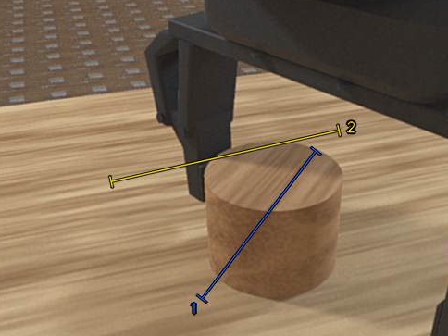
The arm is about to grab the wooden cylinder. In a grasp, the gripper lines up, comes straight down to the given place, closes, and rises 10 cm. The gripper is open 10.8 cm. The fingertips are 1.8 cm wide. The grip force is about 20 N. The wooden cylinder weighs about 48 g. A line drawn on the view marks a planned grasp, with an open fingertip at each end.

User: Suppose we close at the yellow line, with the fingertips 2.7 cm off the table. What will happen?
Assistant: The fingers miss it, and close on air.
